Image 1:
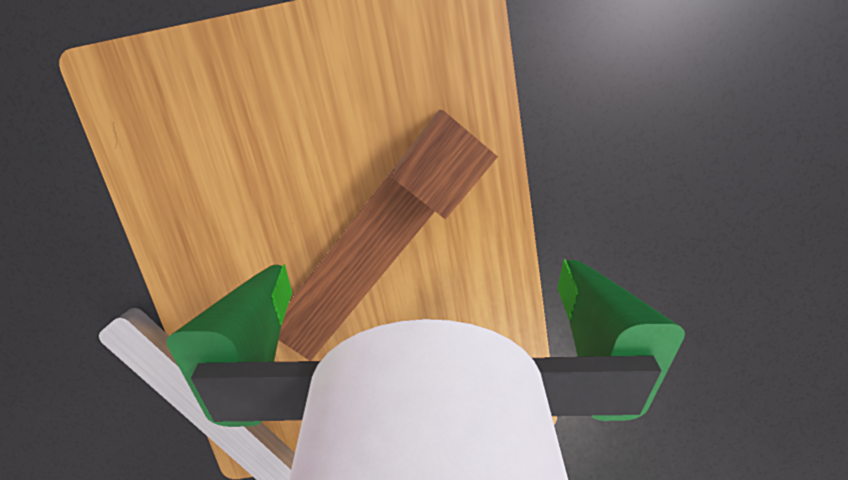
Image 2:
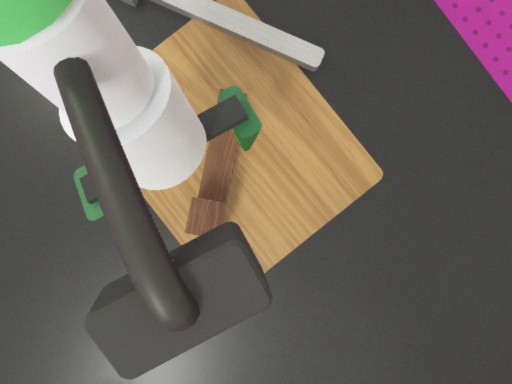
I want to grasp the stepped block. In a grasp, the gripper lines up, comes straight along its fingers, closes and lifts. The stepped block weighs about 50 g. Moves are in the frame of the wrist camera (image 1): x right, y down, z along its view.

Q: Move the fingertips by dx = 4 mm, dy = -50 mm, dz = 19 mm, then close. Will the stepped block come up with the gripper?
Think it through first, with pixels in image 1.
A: Open fingertips: (313, 155) and (556, 151)
Their height above the table: 36 mm
Way in: clear.
The fingers overlap it by 12 mm from their tips.
Width at the pads: 42 mm
Once gripped, the pads press on it head-on.
Weight: about 50 g
Center of mass: (395, 215)
The pads can hold that.
Answer: Yes.

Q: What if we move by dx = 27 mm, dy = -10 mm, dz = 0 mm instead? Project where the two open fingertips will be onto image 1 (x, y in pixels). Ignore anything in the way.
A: (360, 251) and (632, 247)

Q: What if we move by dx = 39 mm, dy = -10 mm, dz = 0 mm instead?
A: (393, 252) and (665, 248)

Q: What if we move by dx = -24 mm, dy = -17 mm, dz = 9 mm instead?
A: (234, 233) and (491, 229)

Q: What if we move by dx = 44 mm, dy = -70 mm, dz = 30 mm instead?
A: (409, 114) and (638, 110)
